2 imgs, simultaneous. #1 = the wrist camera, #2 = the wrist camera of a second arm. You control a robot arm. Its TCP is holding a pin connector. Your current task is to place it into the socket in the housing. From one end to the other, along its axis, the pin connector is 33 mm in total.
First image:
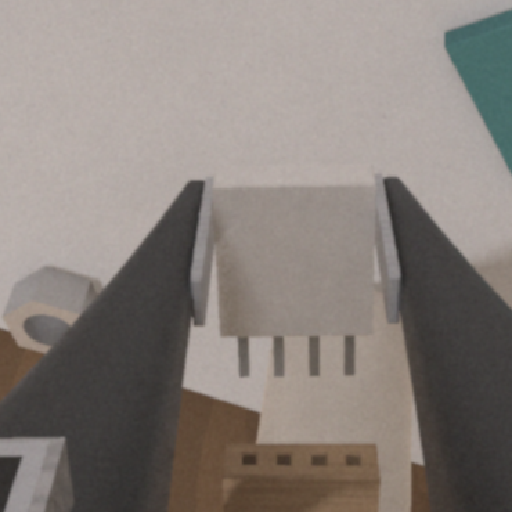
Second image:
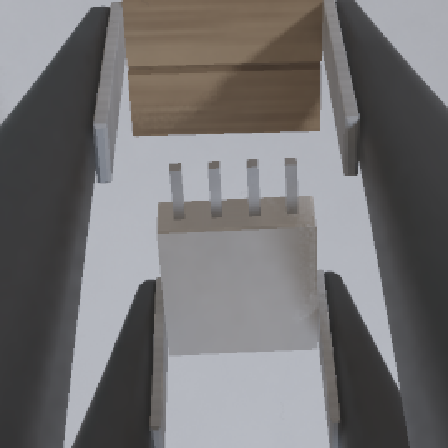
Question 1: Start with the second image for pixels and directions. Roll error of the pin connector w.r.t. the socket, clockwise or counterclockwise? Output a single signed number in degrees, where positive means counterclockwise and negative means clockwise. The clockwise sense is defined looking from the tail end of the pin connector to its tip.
0
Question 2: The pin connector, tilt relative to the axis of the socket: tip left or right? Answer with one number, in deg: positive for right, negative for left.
-1
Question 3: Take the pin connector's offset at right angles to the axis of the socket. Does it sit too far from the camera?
Yes.
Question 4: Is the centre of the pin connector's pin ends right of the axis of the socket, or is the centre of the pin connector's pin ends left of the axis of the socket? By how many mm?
Right, 0.7 mm
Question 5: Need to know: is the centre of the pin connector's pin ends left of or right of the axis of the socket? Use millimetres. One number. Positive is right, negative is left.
0.7
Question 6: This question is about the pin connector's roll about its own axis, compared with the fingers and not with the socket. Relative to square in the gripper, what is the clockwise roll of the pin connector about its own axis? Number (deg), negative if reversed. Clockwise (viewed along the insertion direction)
0
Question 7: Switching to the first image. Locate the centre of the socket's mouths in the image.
(301, 458)
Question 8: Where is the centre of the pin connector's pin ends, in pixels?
(296, 373)
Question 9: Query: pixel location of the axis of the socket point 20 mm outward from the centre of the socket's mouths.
(303, 346)
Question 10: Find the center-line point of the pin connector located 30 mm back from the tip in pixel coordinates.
(294, 191)
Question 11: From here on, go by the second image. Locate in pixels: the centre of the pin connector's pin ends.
(233, 164)
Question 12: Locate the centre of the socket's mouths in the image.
(225, 116)
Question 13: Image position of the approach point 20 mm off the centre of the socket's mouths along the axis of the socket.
(229, 237)
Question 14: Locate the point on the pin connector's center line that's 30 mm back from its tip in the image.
(242, 325)
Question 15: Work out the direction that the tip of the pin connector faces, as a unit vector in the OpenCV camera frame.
[-0.05, -0.86, -0.51]
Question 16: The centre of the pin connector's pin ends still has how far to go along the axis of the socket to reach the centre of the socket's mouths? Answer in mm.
11.7 mm
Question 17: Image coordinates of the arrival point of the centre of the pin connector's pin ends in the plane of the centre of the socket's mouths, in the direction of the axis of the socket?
(231, 92)
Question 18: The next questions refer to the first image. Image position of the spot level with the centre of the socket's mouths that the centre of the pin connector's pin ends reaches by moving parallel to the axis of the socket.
(296, 436)
